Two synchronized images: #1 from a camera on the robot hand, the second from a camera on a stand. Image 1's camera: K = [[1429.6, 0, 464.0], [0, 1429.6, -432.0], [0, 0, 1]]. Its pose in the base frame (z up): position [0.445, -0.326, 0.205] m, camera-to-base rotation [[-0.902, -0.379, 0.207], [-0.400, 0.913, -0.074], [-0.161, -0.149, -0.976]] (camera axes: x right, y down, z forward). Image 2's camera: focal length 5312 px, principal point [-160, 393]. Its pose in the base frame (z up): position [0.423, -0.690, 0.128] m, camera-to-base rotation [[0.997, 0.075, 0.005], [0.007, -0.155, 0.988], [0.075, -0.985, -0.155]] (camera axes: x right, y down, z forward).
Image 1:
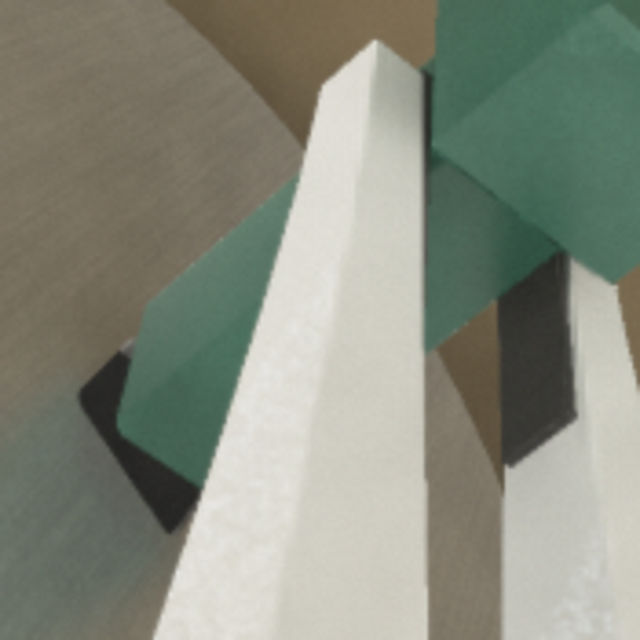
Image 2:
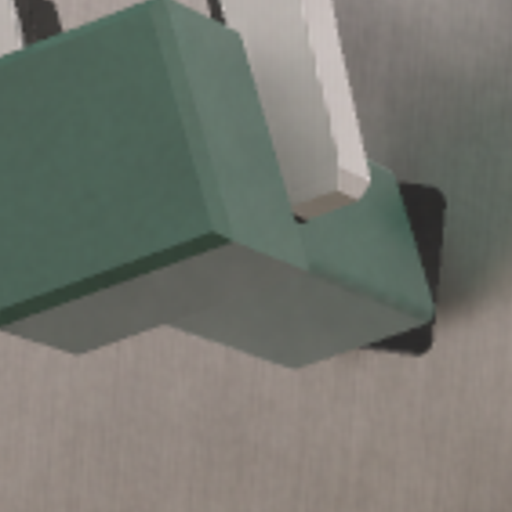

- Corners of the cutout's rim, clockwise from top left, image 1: [72, 395], [137, 332], [228, 463], [172, 543]
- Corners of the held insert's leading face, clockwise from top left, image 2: [239, 219], [391, 163], [437, 319], [284, 373]
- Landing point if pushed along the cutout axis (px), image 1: [155, 431]
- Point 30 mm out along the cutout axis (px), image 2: [223, 295]
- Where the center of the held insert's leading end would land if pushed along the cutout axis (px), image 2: [356, 264]
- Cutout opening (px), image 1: [153, 431]
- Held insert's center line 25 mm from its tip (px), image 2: [233, 225]

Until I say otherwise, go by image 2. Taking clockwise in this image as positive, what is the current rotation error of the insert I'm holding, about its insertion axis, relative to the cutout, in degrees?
-27°

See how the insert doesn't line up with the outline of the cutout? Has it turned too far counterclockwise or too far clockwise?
counterclockwise
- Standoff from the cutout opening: 4.3 mm
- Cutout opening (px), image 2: [357, 262]
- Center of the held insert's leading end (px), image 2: [337, 268]
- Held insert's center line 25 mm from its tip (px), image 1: [382, 241]
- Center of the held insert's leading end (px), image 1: [191, 400]
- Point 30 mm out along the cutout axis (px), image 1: [406, 211]

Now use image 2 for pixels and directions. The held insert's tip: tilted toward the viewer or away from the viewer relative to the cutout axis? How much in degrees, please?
Away, 4°

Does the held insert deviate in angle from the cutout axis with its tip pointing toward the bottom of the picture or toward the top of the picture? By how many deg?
Down, 12°
